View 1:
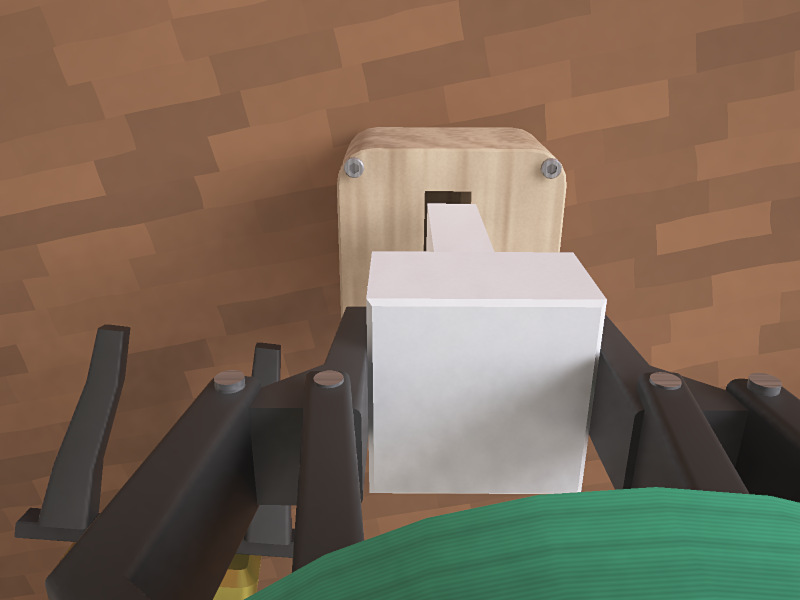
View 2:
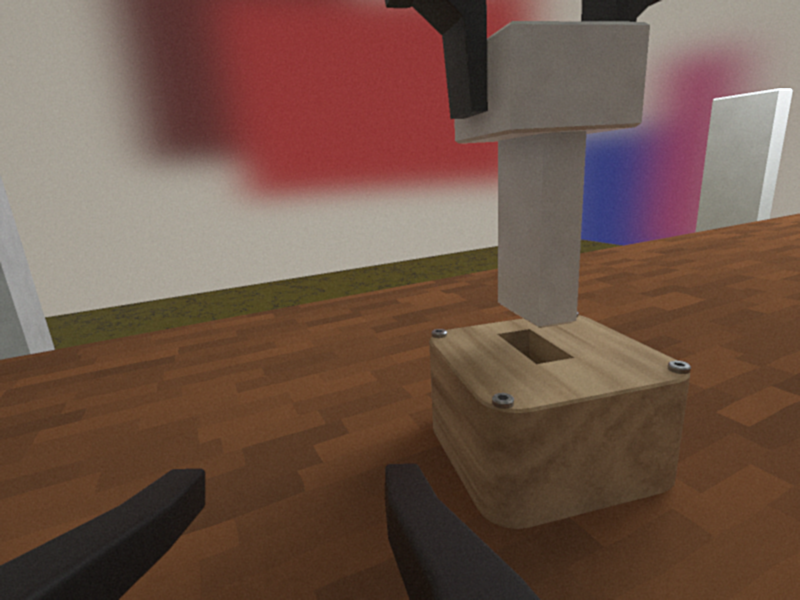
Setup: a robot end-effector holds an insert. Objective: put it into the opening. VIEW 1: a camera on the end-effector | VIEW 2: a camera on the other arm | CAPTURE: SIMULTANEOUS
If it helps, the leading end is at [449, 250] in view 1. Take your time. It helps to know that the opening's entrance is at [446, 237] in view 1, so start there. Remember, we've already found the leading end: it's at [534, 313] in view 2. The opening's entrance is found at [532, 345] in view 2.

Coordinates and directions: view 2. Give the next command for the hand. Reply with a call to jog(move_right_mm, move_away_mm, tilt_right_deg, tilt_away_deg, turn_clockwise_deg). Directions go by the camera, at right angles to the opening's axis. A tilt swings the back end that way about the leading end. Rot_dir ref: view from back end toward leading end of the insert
jog(-0.2, 0.1, 0, 0, 0)
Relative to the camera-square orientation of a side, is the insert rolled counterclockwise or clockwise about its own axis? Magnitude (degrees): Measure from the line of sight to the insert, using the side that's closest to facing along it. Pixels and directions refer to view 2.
30° counterclockwise
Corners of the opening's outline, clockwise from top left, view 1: [424, 191], [471, 191], [467, 281], [423, 281]
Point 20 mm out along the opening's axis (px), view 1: [451, 259]
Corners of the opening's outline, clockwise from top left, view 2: [496, 334], [529, 328], [574, 357], [536, 364]
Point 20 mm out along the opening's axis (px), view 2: [534, 292]
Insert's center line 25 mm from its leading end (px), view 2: [535, 244]
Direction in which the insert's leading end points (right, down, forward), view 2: [0.06, 0.96, 0.28]
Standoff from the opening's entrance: 12 mm
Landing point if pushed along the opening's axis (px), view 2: [533, 345]
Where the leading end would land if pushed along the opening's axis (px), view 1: [447, 238]
